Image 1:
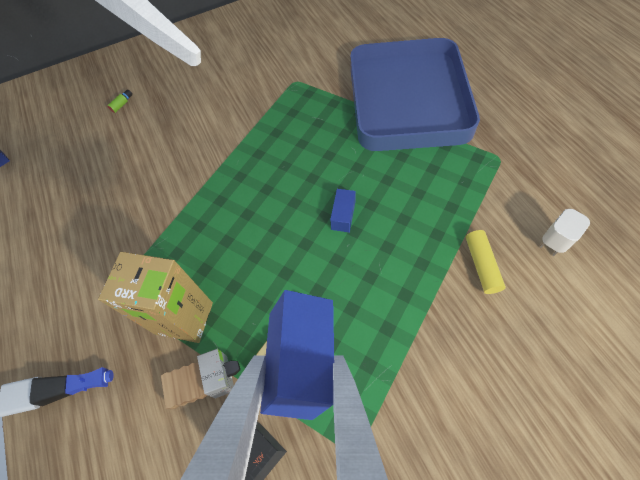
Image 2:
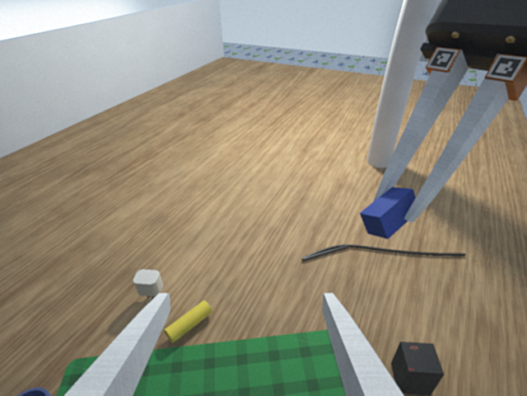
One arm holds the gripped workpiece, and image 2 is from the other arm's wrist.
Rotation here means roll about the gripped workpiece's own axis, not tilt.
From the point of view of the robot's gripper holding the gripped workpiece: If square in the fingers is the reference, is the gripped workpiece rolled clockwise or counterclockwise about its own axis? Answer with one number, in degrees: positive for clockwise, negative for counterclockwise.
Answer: 22
